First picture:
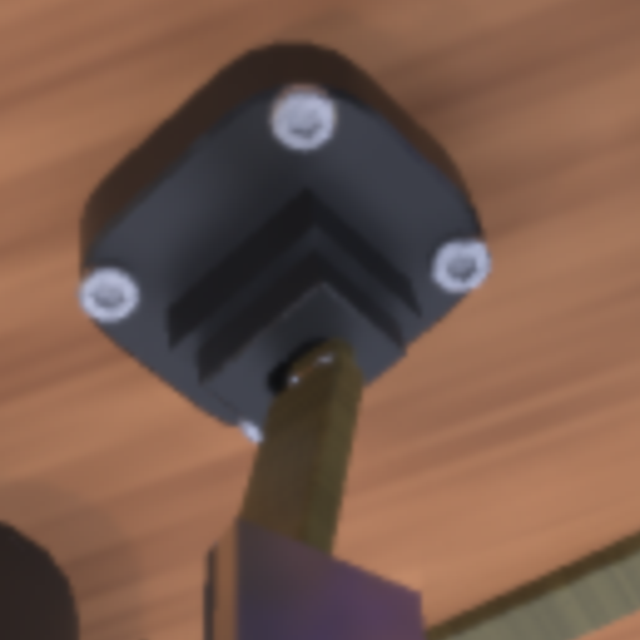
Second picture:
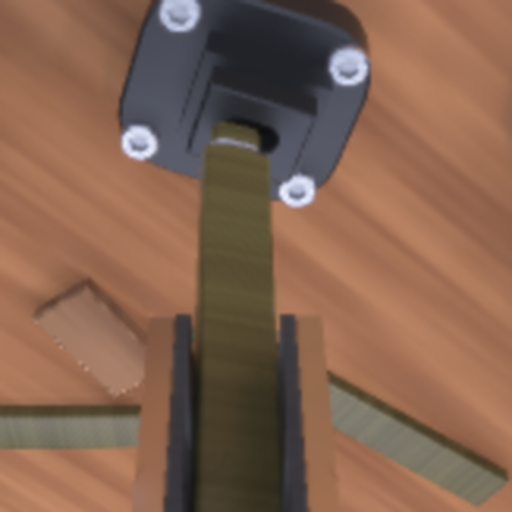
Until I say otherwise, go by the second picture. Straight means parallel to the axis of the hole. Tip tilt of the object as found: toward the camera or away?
As found, the tip is tilted 13.5° toward the camera.

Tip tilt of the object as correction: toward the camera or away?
As correction, the tip should be tilted 13.5° away from the camera.

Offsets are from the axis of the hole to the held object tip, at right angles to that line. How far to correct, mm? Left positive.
-2.5 mm

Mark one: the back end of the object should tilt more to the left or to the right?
left

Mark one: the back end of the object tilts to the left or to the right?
right

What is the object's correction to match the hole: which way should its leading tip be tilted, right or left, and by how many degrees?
Right, 6.0 degrees

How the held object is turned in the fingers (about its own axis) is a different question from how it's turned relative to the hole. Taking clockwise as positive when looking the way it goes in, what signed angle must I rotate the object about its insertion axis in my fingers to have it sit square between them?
-17.9°

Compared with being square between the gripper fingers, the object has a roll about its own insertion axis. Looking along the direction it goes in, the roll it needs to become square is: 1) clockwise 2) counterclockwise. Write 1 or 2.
2

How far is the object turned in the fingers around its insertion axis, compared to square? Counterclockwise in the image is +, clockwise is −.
-17.9°
